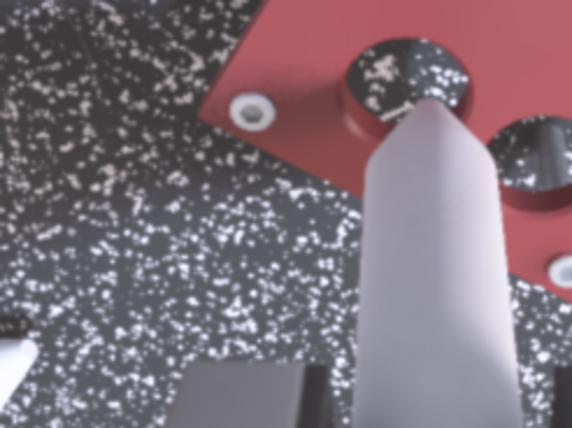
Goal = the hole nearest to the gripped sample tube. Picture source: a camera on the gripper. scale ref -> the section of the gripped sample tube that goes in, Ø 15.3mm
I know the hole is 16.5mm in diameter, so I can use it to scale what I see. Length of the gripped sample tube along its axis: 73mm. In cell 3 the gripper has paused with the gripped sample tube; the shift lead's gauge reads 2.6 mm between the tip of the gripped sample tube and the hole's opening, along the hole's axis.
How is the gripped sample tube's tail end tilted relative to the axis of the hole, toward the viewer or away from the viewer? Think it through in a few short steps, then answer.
Leading end at [429, 110]
30 mm back along its center line: [433, 277]
If it were straight, that would be at [426, 269]
The difference has a component of 7.8 px away from the viewer
At about 7.2 px/mm, that's 7.8 / 7.2 = 1.1 mm
Its tail end leans asin(1.1 / 30) = 2° that way, so its leading end points toward the viewer
So: Away

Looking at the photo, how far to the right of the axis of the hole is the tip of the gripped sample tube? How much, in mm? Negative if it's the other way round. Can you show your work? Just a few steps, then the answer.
Leading end at [429, 110], hole at [405, 96]
Gap along the axis ≈ 2.6 mm
Pushed straight in, it lands at [429, 99]
Its miss has a component of 24.3 px to the right
Scale that way ≈ 7.74 px/mm
Offset = 24.3 / 7.74 = 3.1 mm
So: 3.1

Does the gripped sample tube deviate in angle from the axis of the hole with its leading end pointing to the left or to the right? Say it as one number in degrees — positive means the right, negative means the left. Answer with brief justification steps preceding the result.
Leading end at [429, 110]
30 mm back along its center line: [433, 277]
If it were straight, that would be at [426, 269]
The difference has a component of 7.7 px to the right
At about 9.61 px/mm, that's 7.7 / 9.61 = 0.8 mm
Its tail end leans asin(0.8 / 30) = 2° that way, so its leading end points to the left
So: -2

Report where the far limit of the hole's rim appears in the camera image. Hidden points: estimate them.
[403, 148]

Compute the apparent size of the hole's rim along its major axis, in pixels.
127

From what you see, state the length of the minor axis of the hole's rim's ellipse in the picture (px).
107

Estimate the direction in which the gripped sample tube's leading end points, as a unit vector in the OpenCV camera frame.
[-0.03, -0.58, 0.81]

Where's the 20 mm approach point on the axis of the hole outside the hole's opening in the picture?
[399, 191]

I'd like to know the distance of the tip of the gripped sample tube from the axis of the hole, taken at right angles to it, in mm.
3.2
